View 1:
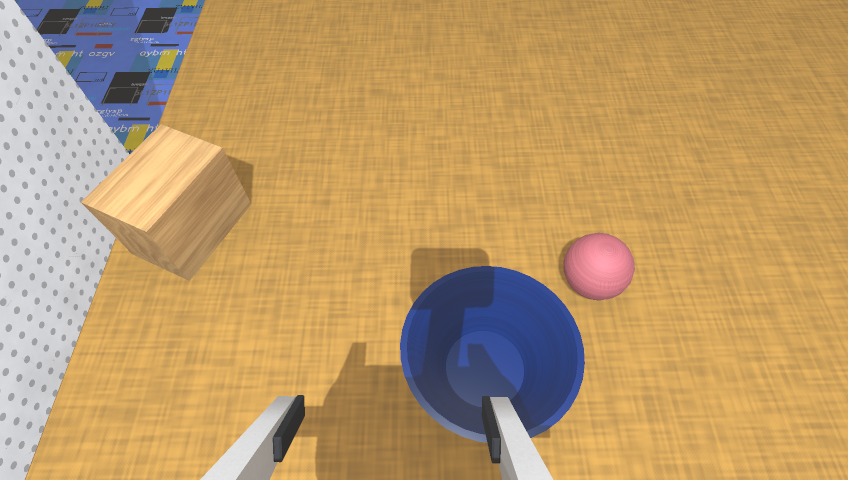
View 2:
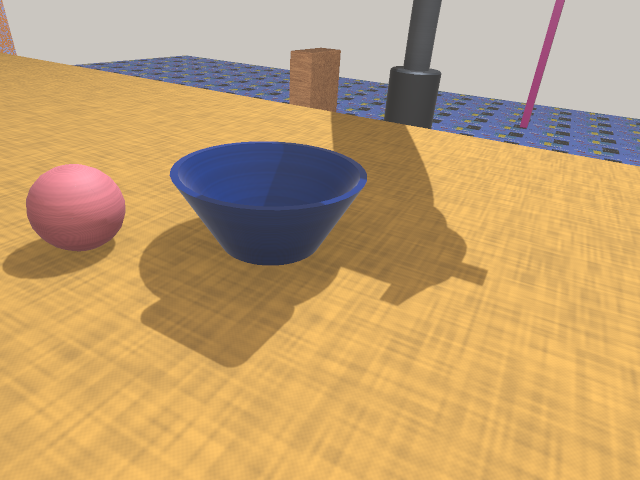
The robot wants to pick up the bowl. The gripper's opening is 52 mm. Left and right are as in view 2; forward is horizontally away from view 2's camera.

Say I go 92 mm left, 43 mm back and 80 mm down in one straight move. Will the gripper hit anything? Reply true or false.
false
